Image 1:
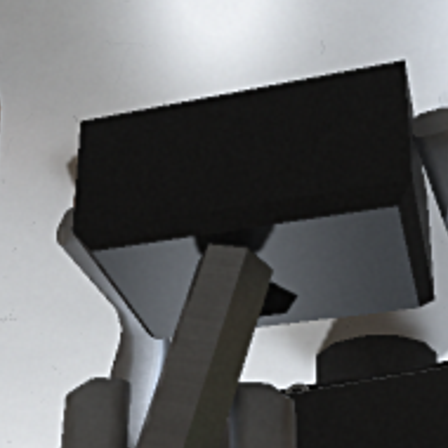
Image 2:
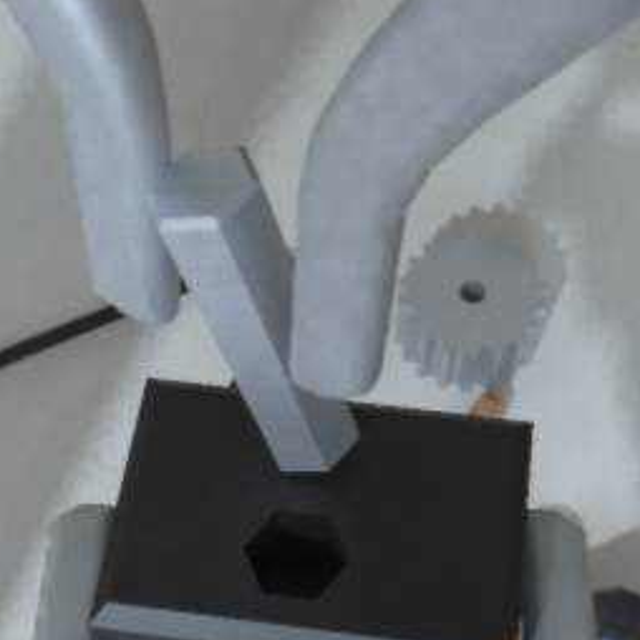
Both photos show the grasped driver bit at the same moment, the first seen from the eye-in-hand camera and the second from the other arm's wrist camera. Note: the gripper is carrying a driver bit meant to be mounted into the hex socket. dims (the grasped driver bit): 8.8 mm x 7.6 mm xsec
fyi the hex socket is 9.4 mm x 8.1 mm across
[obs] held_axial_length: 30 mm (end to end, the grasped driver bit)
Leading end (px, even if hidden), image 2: (314, 439)

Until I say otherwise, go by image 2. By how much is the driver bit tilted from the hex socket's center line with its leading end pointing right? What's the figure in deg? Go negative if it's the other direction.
+14

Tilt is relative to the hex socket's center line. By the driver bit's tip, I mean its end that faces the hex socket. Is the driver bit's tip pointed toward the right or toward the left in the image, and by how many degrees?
Toward the right, 14°
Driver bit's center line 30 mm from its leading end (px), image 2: (201, 186)
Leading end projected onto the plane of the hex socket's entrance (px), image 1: (236, 253)
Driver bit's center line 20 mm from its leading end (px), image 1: (184, 423)
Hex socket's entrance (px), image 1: (259, 300)

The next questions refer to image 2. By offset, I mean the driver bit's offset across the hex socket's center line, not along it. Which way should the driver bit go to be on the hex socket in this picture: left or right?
left
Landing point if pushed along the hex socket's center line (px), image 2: (314, 445)
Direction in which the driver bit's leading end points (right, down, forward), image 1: [0.29, -0.90, 0.33]

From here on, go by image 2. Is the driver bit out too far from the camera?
Yes

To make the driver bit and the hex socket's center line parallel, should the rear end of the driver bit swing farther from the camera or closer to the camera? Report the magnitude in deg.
Closer, 6°
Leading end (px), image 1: (236, 262)

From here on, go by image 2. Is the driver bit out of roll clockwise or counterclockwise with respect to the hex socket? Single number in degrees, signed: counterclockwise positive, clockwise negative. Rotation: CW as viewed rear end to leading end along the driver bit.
-2

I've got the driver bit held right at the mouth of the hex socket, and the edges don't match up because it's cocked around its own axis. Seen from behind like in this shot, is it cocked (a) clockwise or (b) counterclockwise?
a
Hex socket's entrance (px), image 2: (296, 554)
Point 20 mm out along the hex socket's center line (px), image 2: (289, 439)
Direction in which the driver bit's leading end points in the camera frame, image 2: [0.26, 0.48, 0.84]
